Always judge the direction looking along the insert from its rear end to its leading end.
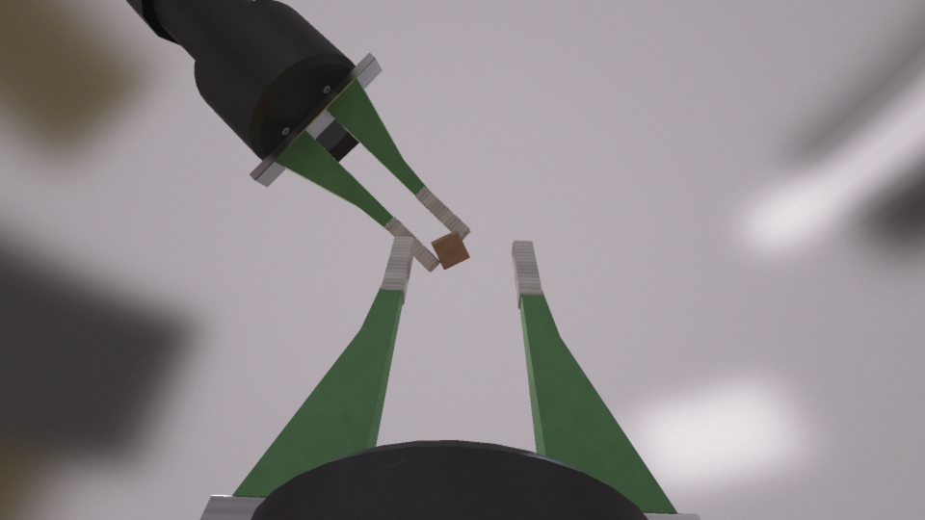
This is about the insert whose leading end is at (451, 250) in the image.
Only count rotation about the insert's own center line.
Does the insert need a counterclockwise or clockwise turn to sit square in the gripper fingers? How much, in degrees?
Clockwise, 20 degrees
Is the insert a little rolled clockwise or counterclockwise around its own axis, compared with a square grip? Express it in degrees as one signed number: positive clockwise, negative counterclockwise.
-20
